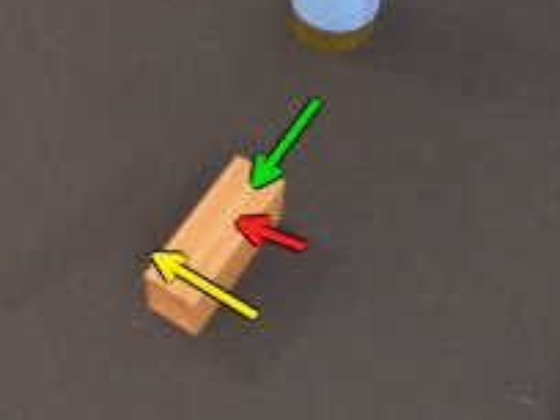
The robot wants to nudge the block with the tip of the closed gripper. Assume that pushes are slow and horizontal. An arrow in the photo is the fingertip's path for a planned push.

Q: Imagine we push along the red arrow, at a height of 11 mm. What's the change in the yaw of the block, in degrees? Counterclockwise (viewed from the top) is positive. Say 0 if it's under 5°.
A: 23
